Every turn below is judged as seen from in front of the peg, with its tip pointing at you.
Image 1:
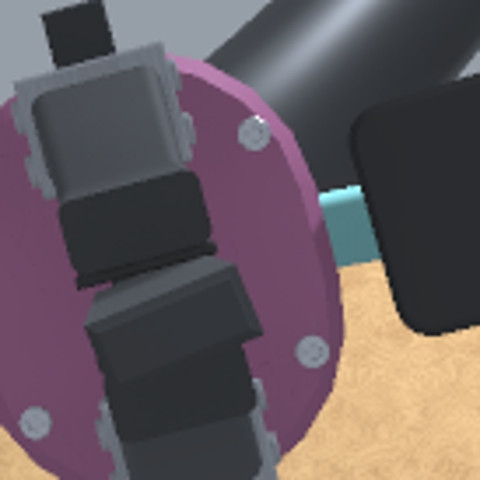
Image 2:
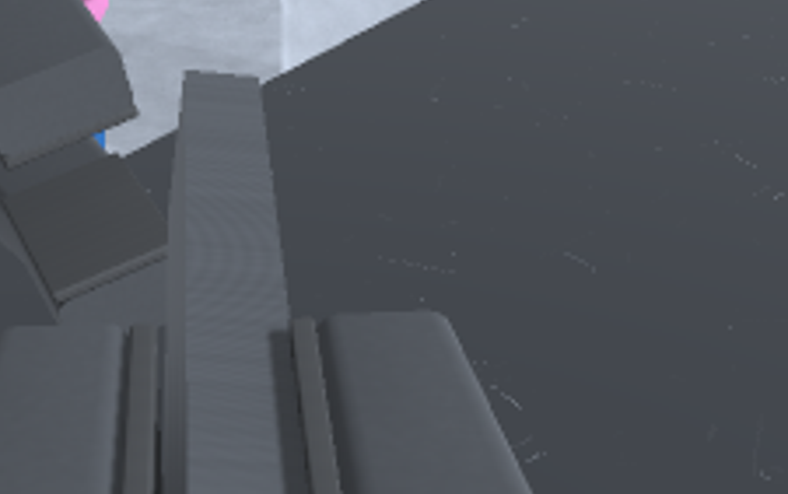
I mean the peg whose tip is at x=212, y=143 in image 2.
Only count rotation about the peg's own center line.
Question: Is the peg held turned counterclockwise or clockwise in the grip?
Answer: Counterclockwise

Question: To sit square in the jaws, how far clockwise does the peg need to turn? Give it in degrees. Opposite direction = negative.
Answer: 7.9
